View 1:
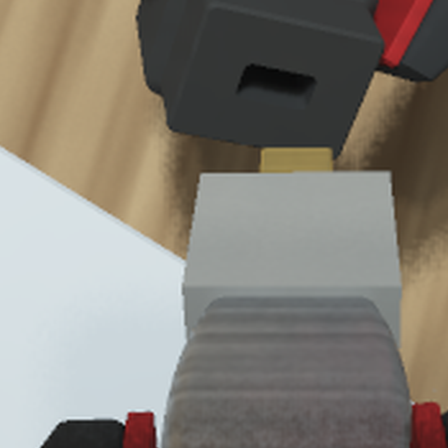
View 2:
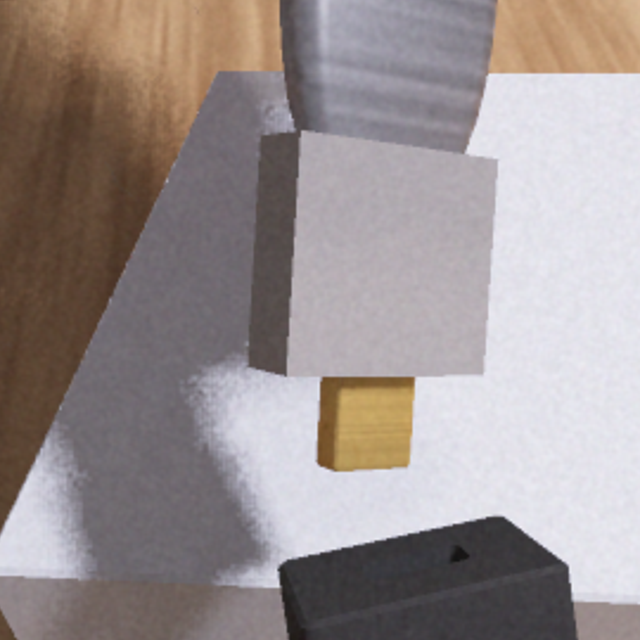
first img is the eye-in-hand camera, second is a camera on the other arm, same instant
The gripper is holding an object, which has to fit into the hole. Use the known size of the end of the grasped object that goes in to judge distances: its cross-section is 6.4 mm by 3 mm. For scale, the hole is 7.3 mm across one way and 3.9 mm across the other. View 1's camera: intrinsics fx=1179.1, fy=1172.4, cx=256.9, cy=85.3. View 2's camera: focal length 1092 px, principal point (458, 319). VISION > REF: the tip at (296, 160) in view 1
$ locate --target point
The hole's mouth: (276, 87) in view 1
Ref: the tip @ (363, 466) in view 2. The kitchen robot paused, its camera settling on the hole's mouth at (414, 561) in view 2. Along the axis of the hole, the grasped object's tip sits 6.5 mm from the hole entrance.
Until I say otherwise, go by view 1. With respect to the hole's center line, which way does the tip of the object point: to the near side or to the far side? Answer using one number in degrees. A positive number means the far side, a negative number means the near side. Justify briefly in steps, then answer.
Tip at (296, 160)
30 mm back along its center line: (289, 384)
If it were straight, that would be at (374, 400)
The difference has a component of 33.8 px to the near side
At about 10.02 px/mm, that's 33.8 / 10.02 = 3.4 mm
Its tail end leans asin(3.4 / 30) = 7° that way, so its tip points to the far side
=> 7
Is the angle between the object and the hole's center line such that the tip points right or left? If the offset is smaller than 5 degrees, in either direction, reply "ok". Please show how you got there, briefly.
Tip at (296, 160)
30 mm back along its center line: (289, 384)
If it were straight, that would be at (374, 400)
The difference has a component of 74.5 px left
At about 14.33 px/mm, that's 74.5 / 14.33 = 5.2 mm
Its tail end leans asin(5.2 / 30) = 10° that way, so its tip points right
=> right
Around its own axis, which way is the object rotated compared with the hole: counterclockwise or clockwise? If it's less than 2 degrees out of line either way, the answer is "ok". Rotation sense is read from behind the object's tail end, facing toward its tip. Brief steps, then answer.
Across its tip, its midline runs from (262, 160) to (332, 160)
Matched to the hole, that would run from (263, 150) to (330, 170)
So it's rolled about 20° counterclockwise
=> counterclockwise
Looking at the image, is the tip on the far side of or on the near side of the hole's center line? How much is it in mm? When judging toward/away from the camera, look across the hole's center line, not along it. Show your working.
View 1: tip at (296, 160), hole at (276, 87)
View 2: tip at (363, 466), hole at (414, 561)
Let g be the gap along the axis, d the offset away from view 1's camera, and s the offset to the right in view 1
s ≈ -0.3 mm
In view 1 it looks 7.0 mm out along the axis: 0.54 g + 0.84 d = 7.0
In view 2 it looks 7.2 mm out along the axis: 0.95 g + 0.22 d - 0.22 s = 7.2
Solving: g = 6.6 mm, d = 4.1 mm
=> 4.1 mm to the far side
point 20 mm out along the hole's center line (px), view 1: (318, 214)
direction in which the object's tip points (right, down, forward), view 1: [0.05, -0.46, 0.88]
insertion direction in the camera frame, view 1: [-0.15, -0.51, 0.85]
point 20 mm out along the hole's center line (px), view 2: (374, 277)
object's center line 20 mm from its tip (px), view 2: (380, 186)
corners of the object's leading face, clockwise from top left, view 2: (313, 464), (389, 460), (411, 467), (334, 472)
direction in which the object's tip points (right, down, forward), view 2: [-0.07, 1.00, 0.04]
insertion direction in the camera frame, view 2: [0.13, 0.99, 0.10]
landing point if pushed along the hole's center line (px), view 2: (375, 554)
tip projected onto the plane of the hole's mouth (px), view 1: (284, 122)
